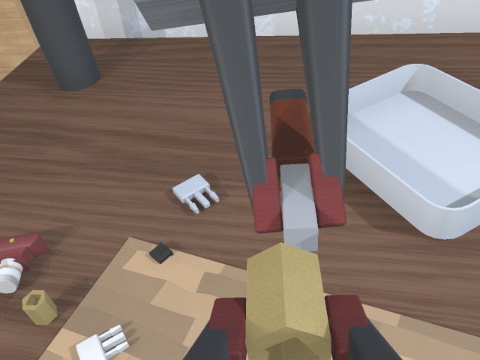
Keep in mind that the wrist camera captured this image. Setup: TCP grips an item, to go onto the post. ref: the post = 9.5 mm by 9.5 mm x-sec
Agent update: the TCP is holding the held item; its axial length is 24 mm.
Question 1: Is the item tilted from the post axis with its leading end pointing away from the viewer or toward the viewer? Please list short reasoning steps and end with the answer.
Leading end at [283, 269]
20 mm back along its center line: [287, 337]
If it were straight, that would be at [286, 339]
The difference has a component of 2.5 px toward the viewer
At about 2.43 px/mm, that's 2.5 / 2.43 = 1.0 mm
Its tail end leans asin(1.0 / 20) = 3° that way, so its leading end points away from the viewer
Answer: away
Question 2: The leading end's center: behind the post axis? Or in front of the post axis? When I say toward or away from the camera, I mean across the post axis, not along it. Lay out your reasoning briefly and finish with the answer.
Leading end at [283, 269], post at [301, 240]
Gap along the axis ≈ 11.4 mm
Pushed straight on, it lands at [281, 237]
Its miss has a component of 3.5 px toward the viewer
Scale that way ≈ 2.45 px/mm
Offset = 3.5 / 2.45 = 1.4 mm
Answer: in front
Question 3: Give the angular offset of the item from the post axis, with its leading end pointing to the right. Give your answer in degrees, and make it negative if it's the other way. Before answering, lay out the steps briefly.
Leading end at [283, 269]
20 mm back along its center line: [287, 337]
If it were straight, that would be at [286, 339]
The difference has a component of 1.4 px to the right
At about 4.47 px/mm, that's 1.4 / 4.47 = 0.3 mm
Its tail end leans asin(0.3 / 20) = 1° that way, so its leading end points to the left
Answer: -1
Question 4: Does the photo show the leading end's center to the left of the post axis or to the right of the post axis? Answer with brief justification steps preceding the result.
Leading end at [283, 269], post at [301, 240]
Gap along the axis ≈ 11.4 mm
Pushed straight on, it lands at [281, 237]
Its miss has a component of 19.1 px to the left
Scale that way ≈ 3.58 px/mm
Offset = 19.1 / 3.58 = 5.3 mm
Answer: left
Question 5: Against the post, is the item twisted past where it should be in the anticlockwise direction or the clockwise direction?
anticlockwise
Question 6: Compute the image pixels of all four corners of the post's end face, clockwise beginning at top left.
[283, 229], [318, 227], [317, 250], [284, 252]
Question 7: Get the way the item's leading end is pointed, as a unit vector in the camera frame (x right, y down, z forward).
[0.03, -0.60, 0.80]
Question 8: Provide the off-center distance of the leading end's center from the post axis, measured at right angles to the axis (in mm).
5.5 mm
